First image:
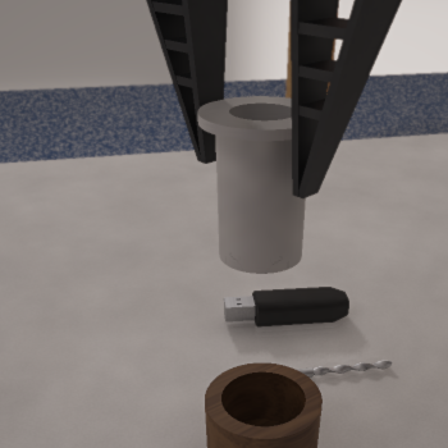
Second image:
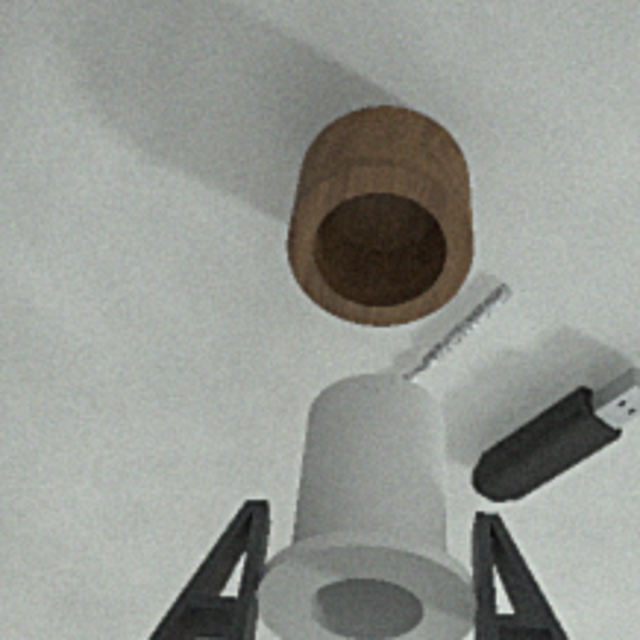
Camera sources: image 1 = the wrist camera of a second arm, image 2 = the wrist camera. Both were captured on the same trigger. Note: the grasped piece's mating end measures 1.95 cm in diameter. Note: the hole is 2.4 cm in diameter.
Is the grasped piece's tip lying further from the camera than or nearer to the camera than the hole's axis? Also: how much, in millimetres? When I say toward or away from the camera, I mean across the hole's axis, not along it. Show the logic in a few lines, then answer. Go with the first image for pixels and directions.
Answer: The first image: tip at [260, 254], hole at [263, 397]
The second image: tip at [375, 424], hole at [379, 253]
Let g be the gap along the axis, d the offset away from the first image's camera, and s the offset to the right in the first image
s ≈ -1.6 mm
In the first image it looks 33.8 mm out along the axis: 0.76 g + 0.64 d = 33.8
In the second image it looks 1.0 mm across the axis (right is positive): 0.69 d - 0.72 s = 1.0
Solving: g = 44.7 mm, d = -0.2 mm
So: Nearer, 0.2 mm
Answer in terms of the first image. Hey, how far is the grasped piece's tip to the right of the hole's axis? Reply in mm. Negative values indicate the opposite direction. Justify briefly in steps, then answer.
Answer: Tip at [260, 254], hole at [263, 397]
Gap along the axis ≈ 44.4 mm
Pushed straight in, it lands at [257, 398]
Its miss has a component of 5.7 px to the left
Scale that way ≈ 3.52 px/mm
Offset = 5.7 / 3.52 = 1.6 mm
So: -1.6
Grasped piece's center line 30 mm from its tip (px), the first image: [262, 117]
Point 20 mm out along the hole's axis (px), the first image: [265, 339]
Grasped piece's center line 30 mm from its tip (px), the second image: [366, 602]
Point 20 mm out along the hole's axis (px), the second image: [375, 323]
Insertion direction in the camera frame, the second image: [0.07, -0.75, 0.65]
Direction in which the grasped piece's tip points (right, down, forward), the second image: [0.07, -0.75, 0.65]
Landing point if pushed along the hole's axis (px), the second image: [385, 247]
